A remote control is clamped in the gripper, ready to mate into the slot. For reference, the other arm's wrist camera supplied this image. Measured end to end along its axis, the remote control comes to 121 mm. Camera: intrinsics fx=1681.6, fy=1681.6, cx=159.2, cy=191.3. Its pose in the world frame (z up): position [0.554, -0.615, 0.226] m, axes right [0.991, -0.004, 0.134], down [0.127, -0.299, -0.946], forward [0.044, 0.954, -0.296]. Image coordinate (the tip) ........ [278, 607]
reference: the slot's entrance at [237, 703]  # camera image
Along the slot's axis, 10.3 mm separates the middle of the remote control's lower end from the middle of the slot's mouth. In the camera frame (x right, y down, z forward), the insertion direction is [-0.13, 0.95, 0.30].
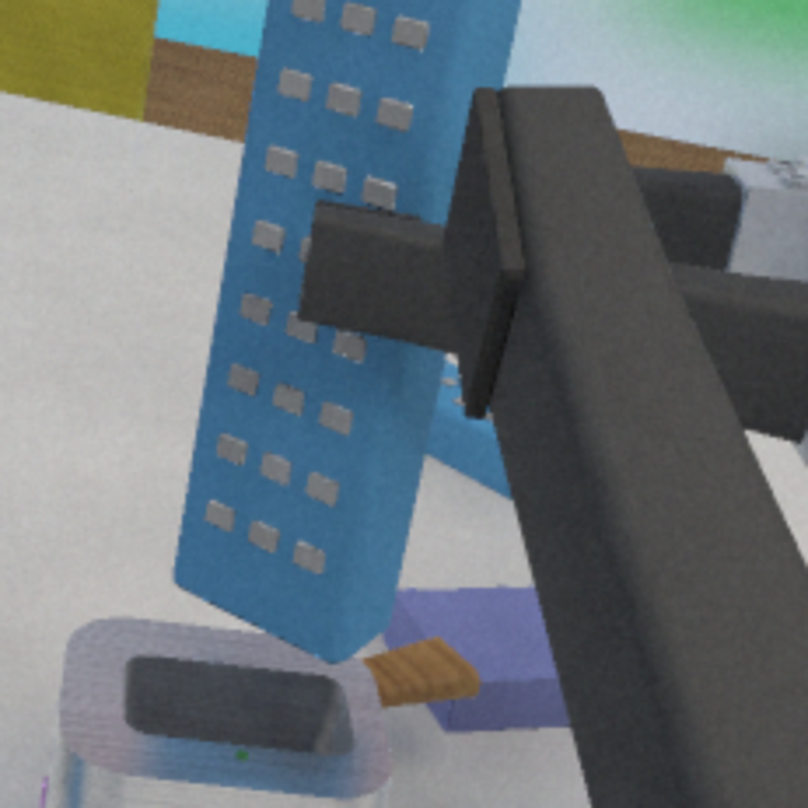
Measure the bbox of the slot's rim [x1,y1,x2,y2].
[123, 652, 358, 758]
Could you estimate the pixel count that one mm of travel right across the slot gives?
6.3
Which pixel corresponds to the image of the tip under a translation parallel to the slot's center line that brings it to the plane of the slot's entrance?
[269, 661]
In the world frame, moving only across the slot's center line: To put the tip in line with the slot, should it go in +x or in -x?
-x
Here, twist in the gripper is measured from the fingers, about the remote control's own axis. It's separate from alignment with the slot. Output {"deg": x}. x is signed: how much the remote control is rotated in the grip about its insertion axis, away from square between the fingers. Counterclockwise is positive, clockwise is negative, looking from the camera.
{"deg": -29.5}
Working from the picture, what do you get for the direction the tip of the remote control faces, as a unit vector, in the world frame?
[-0.01, 0.00, -1.00]
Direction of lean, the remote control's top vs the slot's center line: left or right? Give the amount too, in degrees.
0.5 degrees right
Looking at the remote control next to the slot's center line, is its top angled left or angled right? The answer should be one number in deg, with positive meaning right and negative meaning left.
0.5
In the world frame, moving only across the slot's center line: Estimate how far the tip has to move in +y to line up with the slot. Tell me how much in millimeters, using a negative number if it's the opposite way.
-13
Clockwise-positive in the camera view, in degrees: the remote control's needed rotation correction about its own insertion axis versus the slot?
-35.9°
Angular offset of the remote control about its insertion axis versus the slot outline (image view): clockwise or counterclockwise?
clockwise
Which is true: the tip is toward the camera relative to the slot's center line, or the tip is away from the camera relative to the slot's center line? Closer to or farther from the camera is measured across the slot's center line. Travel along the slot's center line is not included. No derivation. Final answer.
Away
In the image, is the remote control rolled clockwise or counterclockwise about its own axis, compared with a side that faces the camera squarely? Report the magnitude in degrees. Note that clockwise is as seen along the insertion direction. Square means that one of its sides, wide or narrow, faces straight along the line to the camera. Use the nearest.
26.2 degrees clockwise
